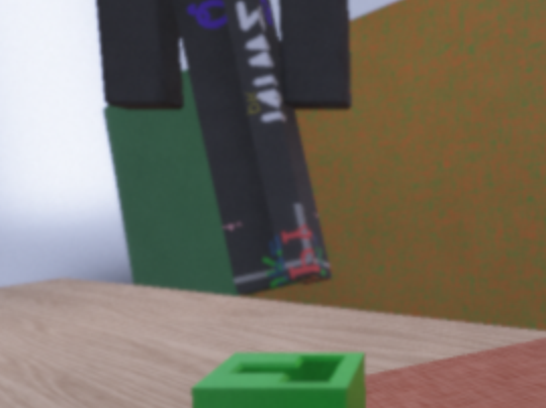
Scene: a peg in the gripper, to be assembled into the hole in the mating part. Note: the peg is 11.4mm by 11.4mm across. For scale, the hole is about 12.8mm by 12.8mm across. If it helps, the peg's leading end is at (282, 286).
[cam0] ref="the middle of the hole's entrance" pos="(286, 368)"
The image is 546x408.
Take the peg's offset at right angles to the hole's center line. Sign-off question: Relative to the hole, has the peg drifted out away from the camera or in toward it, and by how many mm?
Out away from the camera, 2.4 mm
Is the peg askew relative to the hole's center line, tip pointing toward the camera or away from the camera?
toward
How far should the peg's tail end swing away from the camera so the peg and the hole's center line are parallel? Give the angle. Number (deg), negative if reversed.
-13
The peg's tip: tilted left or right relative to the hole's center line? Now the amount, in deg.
right, 10°
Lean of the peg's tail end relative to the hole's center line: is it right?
no
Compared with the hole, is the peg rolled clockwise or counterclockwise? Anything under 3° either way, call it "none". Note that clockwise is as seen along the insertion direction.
none
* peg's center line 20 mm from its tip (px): (250, 140)
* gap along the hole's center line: 10.6 mm
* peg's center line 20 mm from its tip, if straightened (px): (276, 132)
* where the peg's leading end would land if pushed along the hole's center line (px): (286, 363)
